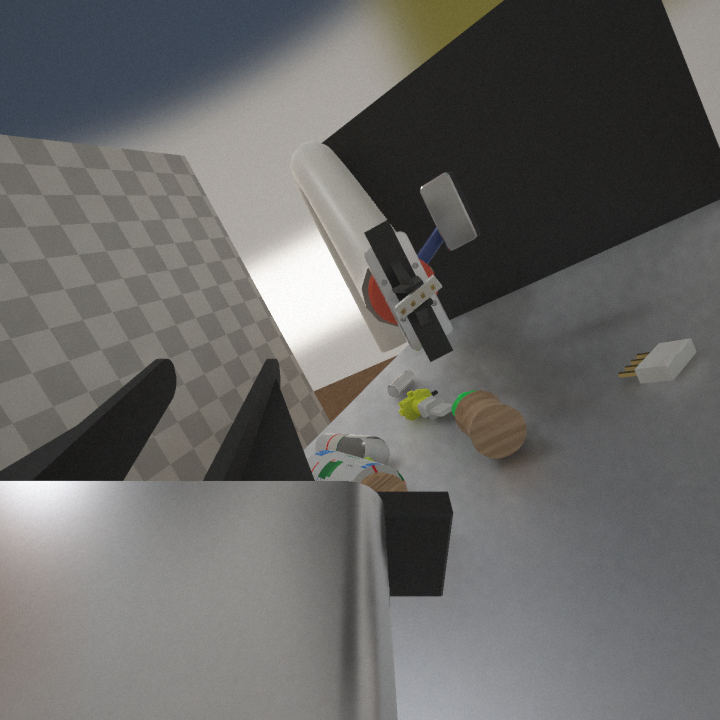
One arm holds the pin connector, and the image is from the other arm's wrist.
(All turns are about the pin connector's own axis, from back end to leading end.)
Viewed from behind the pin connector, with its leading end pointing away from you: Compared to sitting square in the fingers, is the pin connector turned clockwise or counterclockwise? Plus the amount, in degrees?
Clockwise, 12°

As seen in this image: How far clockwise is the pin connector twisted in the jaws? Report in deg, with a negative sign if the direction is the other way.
-12

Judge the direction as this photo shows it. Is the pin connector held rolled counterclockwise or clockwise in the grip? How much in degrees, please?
Counterclockwise, 12°
